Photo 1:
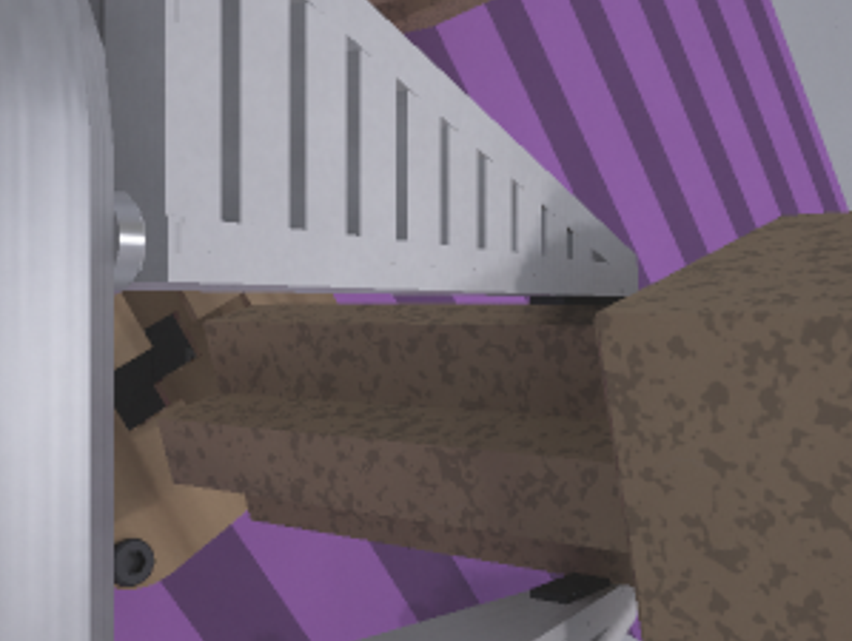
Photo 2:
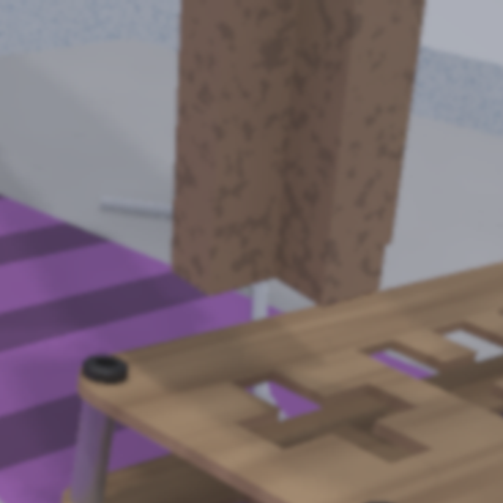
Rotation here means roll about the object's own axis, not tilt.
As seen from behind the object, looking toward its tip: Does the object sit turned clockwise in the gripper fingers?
no
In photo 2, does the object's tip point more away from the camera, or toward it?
away
